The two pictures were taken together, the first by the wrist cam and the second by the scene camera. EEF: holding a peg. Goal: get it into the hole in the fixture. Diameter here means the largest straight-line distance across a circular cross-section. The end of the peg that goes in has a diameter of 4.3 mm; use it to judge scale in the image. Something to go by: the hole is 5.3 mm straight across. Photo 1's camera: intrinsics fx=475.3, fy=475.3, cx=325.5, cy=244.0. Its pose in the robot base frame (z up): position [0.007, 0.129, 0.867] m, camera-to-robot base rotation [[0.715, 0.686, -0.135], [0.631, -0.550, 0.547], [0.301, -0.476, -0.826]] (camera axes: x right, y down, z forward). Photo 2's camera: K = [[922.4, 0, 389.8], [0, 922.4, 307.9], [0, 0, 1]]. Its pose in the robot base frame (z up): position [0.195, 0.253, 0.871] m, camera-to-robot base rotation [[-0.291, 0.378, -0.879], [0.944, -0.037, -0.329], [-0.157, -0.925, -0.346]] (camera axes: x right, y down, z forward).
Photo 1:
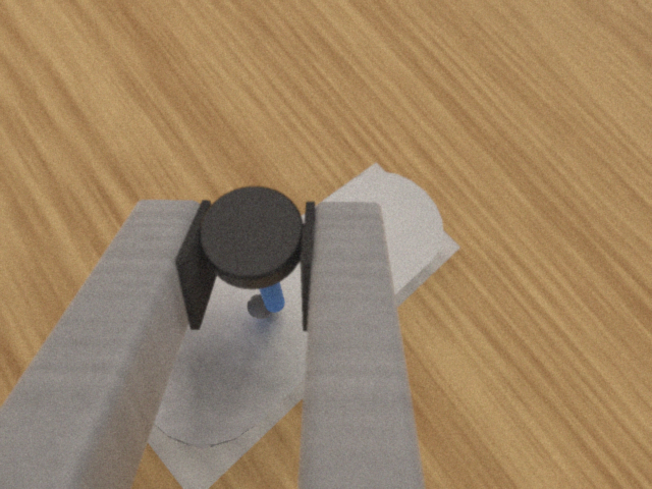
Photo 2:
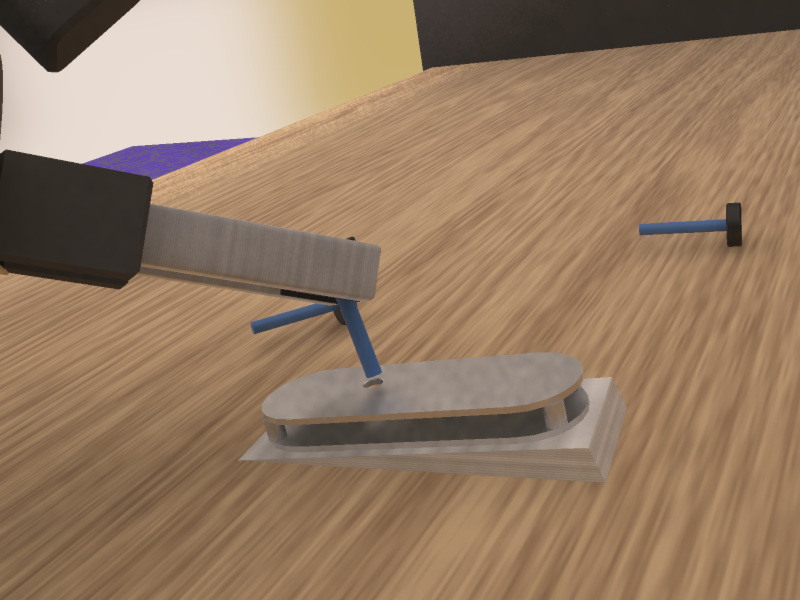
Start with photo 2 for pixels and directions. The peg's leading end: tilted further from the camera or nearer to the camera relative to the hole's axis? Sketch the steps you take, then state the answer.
If it were straight, the peg would be seen about 68° from end-on
It's seen about 81° from end-on
Its tail end leans 81 - 68 = 13° further from the camera, so its leading end points nearer to the camera
=> nearer
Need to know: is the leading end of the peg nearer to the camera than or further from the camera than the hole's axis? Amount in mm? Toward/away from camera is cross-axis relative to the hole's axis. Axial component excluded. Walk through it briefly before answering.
Photo 2: leading end at (374, 374), hole at (373, 383)
Photo 1: leading end at (275, 302), hole at (260, 306)
Let g be the gap along the axis, d the offset away from photo 2's camera, and s the offset to the right in photo 2
s ≈ 0.9 mm
In photo 2 it looks 1.9 mm out along the axis: 0.93 g + 0.38 d = 1.9
In photo 1 it looks 2.7 mm across the axis (right is positive): -1.0 d + 0.04 s = 2.7
Solving: g = 3.1 mm, d = -2.7 mm
=> 2.7 mm nearer
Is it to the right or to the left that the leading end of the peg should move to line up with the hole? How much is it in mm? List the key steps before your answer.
Leading end at (374, 374), hole at (373, 383)
Gap along the axis ≈ 3.2 mm
Pushed straight in, it lands at (377, 385)
Its miss has a component of 3.4 px to the right
Scale that way ≈ 3.86 px/mm
Offset = 3.4 / 3.86 = 0.9 mm
=> 0.9 mm left
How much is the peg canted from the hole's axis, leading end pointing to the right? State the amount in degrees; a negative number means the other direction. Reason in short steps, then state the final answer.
Leading end at (374, 374)
20 mm back along its center line: (346, 302)
If it were straight, that would be at (354, 303)
The difference has a component of 7.5 px to the left
At about 3.97 px/mm, that's 7.5 / 3.97 = 1.9 mm
Its tail end leans asin(1.9 / 20) = 5° that way, so its leading end points to the right
=> 5
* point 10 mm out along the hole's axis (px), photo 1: (265, 290)
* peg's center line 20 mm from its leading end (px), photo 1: (263, 267)
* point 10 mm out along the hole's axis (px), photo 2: (363, 348)
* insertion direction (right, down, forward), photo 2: [0.24, 0.92, 0.31]
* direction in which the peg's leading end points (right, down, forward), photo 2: [0.35, 0.93, 0.09]
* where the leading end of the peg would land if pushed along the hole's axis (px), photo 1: (273, 307)
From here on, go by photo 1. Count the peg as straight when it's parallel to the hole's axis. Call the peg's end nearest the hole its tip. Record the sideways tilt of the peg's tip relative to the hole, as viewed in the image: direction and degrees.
Right, 13°
